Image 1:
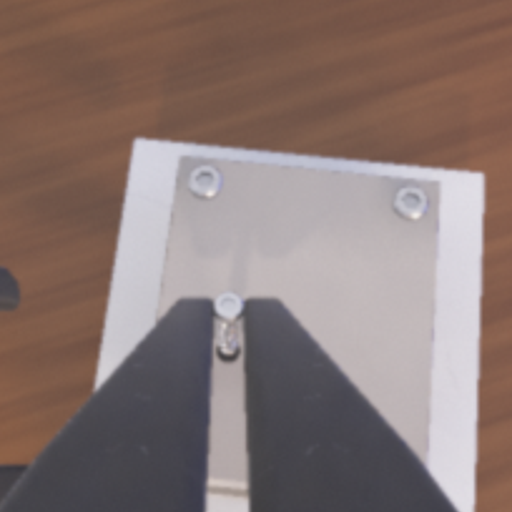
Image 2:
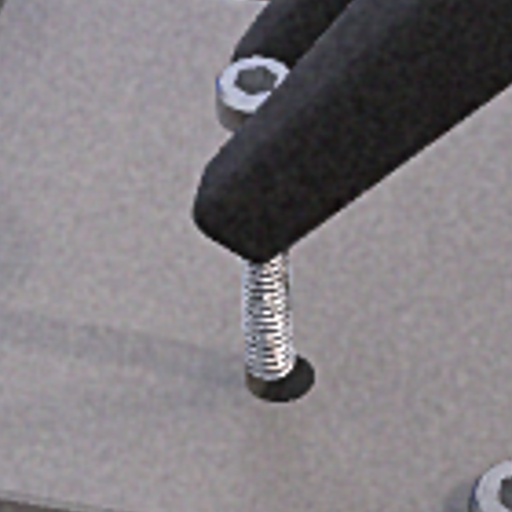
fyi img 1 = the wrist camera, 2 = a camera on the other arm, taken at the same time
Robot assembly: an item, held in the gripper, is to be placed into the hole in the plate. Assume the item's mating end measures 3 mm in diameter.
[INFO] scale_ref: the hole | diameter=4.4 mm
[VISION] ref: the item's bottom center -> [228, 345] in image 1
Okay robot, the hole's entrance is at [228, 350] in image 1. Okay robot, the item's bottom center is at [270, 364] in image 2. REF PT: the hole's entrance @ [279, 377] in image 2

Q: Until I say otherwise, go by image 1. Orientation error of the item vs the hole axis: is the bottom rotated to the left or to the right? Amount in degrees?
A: 0°
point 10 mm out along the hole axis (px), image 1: [228, 334]
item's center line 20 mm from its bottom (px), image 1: [228, 310]
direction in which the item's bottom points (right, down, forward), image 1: [0.00, 0.37, 0.93]
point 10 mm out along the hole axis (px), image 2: [274, 258]
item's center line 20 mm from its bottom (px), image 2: [257, 115]
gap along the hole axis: 1.0 mm
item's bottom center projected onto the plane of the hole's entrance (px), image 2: [270, 375]
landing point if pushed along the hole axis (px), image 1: [228, 347]
